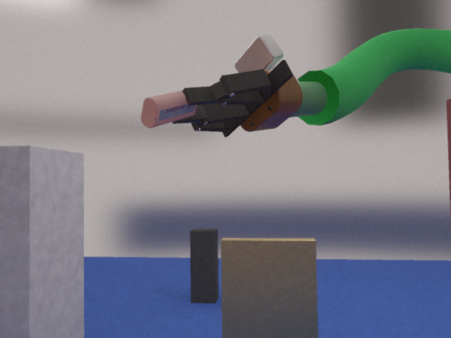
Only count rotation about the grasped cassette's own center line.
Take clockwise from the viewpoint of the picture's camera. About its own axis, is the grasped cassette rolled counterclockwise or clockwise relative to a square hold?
Counterclockwise

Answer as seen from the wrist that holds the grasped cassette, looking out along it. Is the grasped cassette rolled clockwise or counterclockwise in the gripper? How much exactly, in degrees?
31° clockwise

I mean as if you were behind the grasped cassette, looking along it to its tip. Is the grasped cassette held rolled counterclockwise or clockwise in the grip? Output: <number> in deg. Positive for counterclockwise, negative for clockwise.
-31
